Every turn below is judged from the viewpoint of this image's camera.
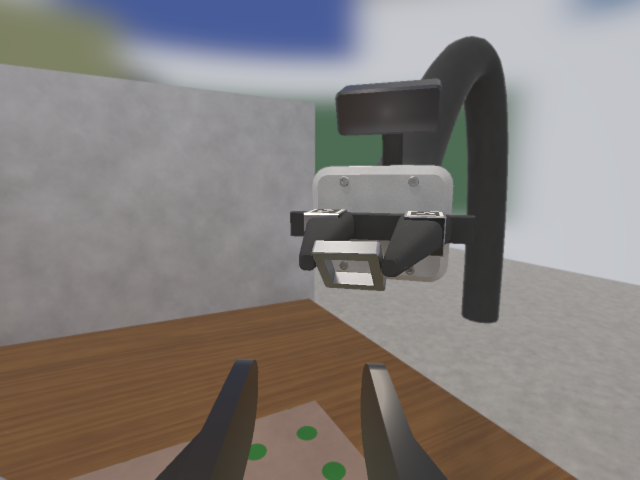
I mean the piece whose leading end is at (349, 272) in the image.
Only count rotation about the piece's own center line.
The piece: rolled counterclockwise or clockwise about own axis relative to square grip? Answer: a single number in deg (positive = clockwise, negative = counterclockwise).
-3
